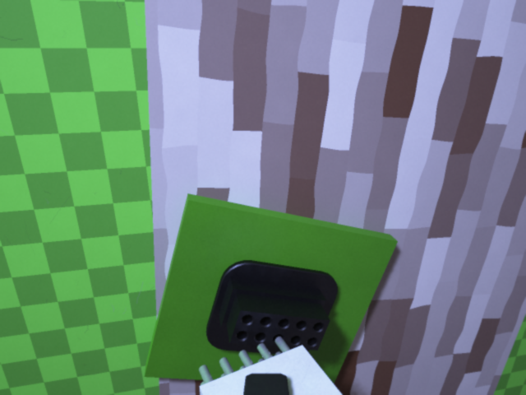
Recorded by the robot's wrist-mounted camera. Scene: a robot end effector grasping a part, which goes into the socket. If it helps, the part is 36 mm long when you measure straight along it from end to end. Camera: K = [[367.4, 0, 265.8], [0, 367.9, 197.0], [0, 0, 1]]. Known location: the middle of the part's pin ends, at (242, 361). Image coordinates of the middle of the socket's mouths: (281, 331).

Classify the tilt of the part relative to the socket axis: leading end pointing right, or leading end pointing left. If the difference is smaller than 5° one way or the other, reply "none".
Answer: left

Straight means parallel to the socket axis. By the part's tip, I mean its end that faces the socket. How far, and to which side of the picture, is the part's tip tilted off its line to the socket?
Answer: 15° to the left

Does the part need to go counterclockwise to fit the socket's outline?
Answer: No

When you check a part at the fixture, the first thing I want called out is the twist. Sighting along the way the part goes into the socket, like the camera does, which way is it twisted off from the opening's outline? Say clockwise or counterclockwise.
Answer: counterclockwise

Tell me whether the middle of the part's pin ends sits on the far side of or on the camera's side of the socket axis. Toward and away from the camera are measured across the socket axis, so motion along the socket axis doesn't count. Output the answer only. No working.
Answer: far side

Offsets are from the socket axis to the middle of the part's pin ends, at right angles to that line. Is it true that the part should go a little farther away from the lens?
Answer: No

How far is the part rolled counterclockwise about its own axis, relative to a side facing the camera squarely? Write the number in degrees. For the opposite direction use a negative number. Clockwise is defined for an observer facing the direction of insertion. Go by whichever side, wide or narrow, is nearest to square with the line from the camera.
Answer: -20

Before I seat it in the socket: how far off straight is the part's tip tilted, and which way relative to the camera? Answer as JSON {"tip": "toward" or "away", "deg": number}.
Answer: {"tip": "toward", "deg": 4}

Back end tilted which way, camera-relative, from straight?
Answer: Away from the camera.
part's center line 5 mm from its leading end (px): (247, 370)
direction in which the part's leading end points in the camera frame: [-0.46, -0.34, 0.82]
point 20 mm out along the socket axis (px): (294, 369)
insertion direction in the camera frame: [-0.21, -0.36, 0.91]
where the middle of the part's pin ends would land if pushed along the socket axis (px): (239, 347)
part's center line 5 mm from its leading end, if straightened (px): (244, 371)
